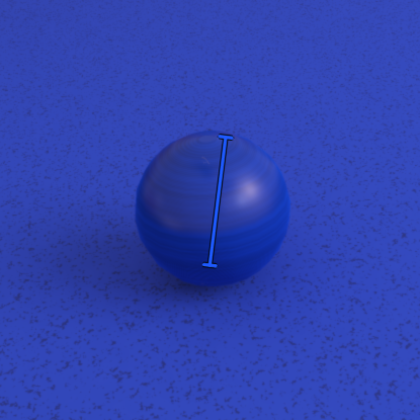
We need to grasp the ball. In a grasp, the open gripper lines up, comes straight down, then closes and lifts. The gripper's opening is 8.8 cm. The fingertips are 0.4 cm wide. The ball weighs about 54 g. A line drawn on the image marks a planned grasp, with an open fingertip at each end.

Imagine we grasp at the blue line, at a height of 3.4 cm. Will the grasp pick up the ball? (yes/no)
yes
